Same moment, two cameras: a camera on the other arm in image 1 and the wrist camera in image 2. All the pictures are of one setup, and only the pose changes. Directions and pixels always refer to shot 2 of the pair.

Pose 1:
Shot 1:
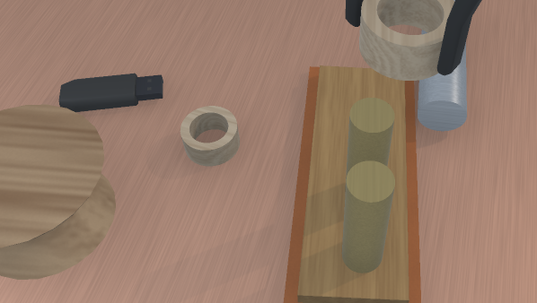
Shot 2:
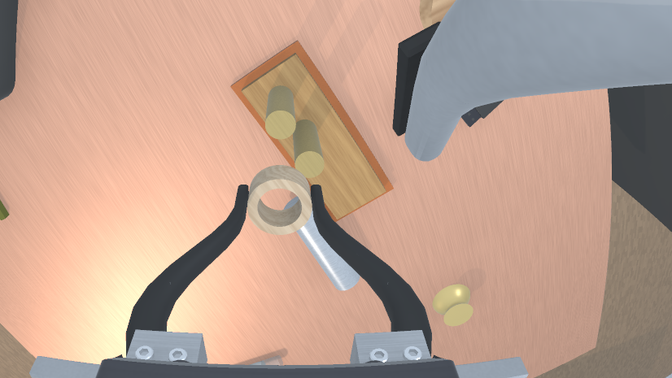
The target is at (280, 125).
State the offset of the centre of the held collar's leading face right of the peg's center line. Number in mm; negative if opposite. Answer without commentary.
0
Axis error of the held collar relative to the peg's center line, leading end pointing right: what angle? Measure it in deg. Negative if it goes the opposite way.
0
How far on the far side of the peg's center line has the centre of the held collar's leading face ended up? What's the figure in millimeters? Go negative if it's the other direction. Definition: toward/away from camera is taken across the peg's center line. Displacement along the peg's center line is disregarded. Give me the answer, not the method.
10
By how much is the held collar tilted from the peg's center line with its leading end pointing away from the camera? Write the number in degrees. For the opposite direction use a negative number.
0
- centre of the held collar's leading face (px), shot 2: (279, 192)
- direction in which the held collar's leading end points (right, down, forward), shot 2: [0.00, -0.50, 0.87]
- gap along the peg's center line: 56 mm

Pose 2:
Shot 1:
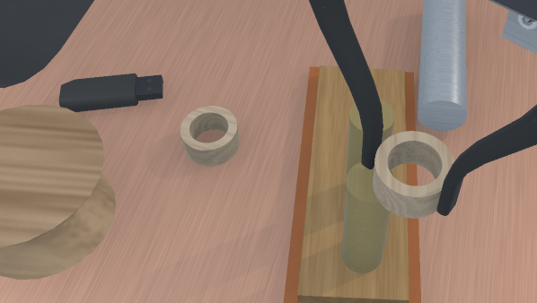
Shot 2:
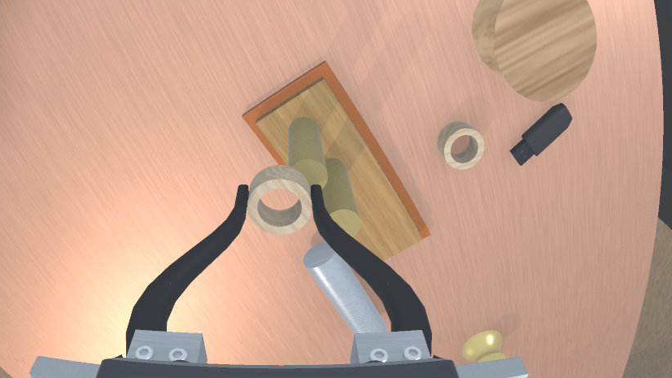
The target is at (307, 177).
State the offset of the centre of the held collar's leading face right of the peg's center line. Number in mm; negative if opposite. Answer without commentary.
-12
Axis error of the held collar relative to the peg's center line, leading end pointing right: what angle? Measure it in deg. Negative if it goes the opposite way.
-1
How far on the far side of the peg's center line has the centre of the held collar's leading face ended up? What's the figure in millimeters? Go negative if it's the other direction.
6
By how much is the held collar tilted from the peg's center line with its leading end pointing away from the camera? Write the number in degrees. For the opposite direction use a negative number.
0
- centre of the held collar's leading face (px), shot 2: (279, 192)
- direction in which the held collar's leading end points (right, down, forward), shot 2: [0.00, -0.50, 0.87]
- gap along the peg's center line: 1 mm

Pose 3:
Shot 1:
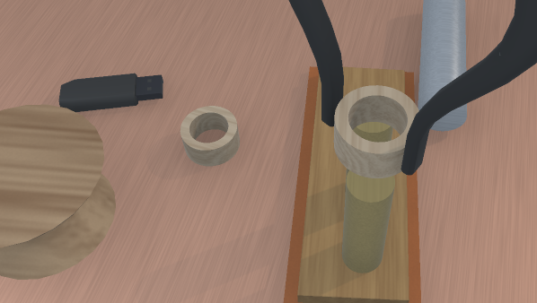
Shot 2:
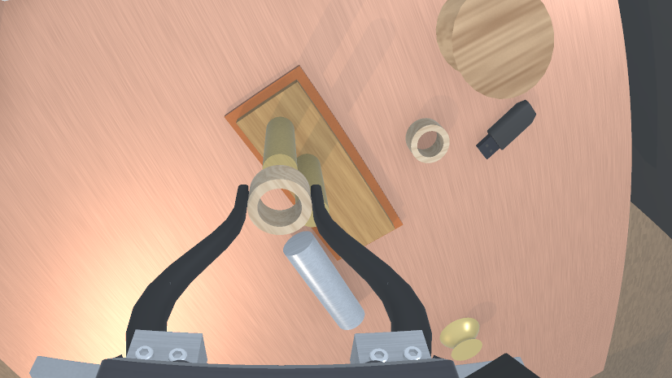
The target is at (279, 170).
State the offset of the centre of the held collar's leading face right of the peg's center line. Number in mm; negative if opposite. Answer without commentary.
0
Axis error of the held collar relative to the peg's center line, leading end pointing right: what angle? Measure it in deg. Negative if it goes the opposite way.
0
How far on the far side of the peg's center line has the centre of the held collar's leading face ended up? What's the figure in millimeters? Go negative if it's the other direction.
0
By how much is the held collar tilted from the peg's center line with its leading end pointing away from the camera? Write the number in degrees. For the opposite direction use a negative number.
0
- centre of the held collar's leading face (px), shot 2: (279, 192)
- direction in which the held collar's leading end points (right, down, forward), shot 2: [0.00, -0.50, 0.87]
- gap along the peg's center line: 21 mm

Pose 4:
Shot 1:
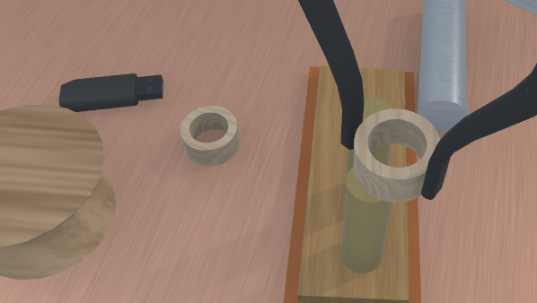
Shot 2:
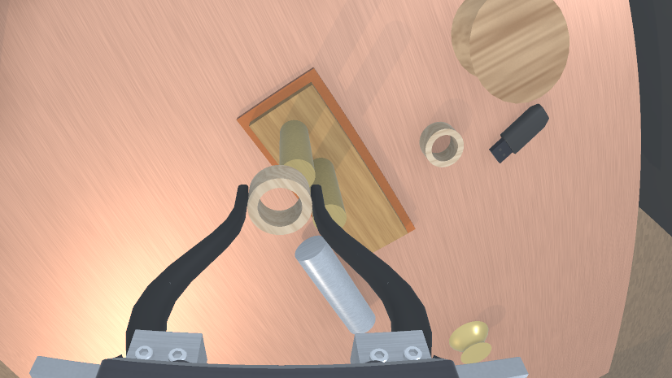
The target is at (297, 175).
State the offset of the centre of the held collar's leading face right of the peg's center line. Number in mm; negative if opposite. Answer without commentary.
-8
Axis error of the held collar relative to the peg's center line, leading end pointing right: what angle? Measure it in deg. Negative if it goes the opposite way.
-1
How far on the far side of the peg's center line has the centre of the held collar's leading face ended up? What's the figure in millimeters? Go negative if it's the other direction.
-1
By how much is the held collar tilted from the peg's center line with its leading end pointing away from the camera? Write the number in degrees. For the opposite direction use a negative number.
1
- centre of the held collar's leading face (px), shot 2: (279, 192)
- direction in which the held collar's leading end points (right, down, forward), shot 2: [-0.02, -0.48, 0.88]
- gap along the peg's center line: 16 mm

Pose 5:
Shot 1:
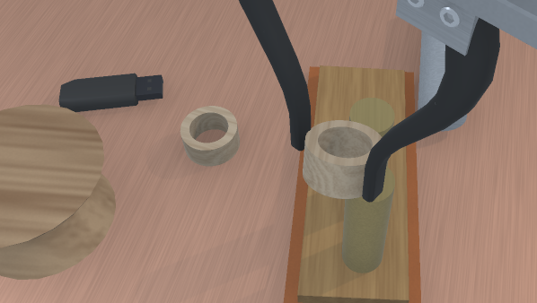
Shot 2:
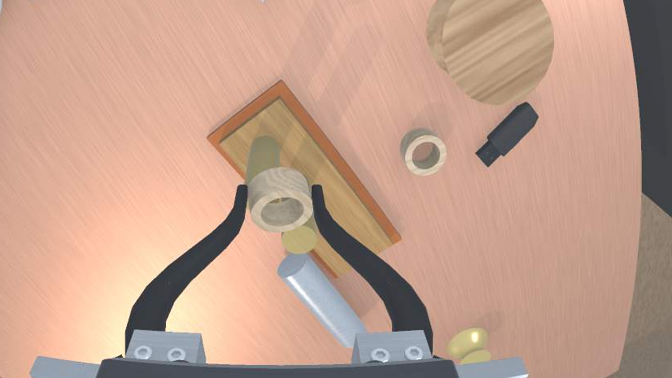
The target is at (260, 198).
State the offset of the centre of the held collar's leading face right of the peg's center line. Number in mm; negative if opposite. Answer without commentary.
7
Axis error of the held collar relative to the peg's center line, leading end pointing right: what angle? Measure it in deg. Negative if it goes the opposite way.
-11
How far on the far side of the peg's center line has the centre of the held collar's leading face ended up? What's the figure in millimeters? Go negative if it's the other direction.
-7
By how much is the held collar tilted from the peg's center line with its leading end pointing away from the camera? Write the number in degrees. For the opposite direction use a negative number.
-17
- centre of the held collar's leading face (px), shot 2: (277, 189)
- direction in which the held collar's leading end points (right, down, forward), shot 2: [-0.17, -0.73, 0.66]
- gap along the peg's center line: 4 mm
